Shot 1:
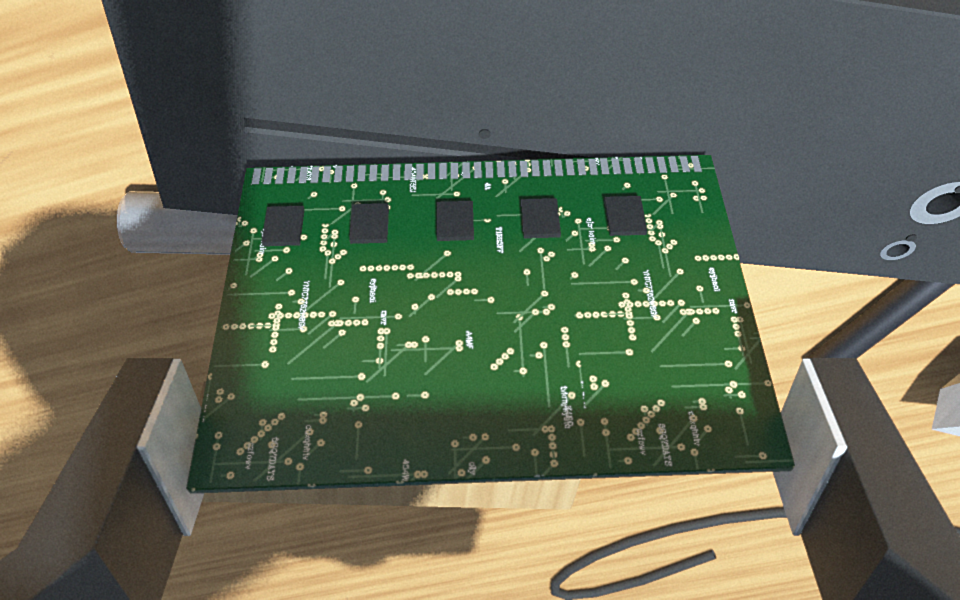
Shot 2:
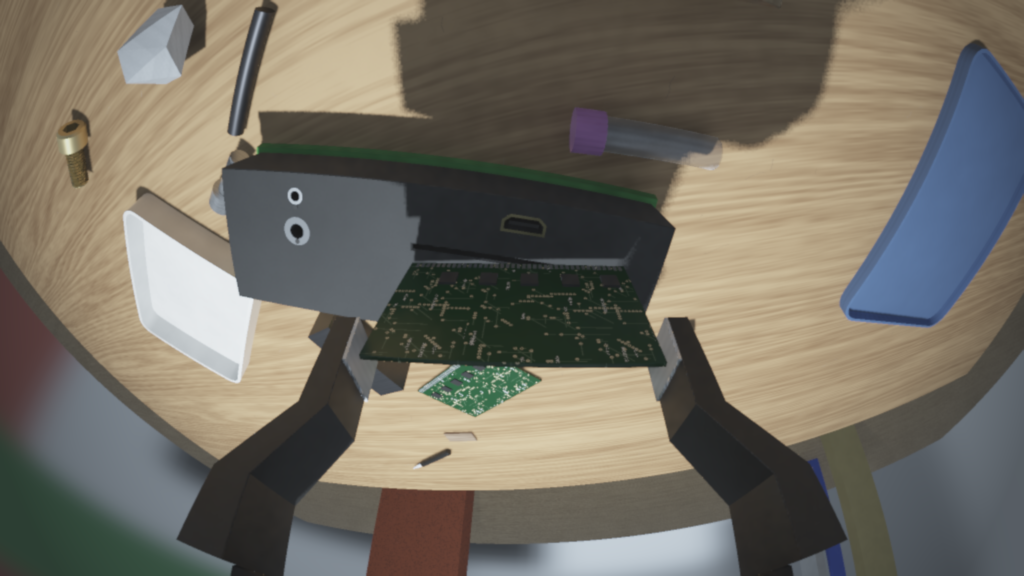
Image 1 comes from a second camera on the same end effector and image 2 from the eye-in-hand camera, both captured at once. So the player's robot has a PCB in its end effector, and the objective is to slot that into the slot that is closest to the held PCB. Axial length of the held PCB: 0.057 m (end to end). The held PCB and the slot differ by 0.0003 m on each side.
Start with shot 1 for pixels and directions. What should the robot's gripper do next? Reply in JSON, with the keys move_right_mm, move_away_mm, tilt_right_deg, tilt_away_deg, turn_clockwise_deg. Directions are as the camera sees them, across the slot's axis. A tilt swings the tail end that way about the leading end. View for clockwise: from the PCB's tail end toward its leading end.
{"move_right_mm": 0.1, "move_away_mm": 0.1, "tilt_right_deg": -2, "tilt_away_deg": 0, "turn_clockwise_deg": 9}

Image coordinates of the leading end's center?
[480, 163]

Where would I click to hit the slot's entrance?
[480, 151]

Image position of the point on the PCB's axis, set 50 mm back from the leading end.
[491, 428]

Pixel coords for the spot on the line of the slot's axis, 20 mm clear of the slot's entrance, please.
[480, 240]

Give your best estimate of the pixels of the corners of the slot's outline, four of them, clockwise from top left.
[251, 121], [693, 171], [689, 179], [252, 130]

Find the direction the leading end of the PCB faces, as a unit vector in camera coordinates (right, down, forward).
[-0.04, -0.83, 0.55]

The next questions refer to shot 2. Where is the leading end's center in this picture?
[517, 265]

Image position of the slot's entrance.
[517, 261]

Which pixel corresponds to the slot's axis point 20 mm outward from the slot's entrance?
[517, 287]

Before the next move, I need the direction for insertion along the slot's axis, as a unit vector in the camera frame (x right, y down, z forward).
[0.01, -0.49, 0.87]

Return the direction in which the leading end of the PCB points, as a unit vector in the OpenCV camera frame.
[0.04, -0.48, 0.88]

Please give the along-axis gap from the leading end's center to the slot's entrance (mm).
3.0 mm

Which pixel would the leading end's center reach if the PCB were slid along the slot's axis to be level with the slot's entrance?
[517, 262]

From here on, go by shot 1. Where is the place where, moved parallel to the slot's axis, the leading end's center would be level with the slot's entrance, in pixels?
[480, 151]

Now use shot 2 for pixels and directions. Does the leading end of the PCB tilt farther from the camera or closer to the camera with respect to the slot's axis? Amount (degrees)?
0°
